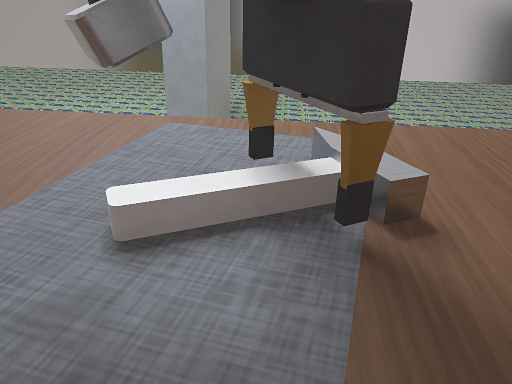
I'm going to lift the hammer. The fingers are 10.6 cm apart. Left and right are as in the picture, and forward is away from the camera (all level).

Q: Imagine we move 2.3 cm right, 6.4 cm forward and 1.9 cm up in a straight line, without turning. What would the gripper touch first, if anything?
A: The hammer
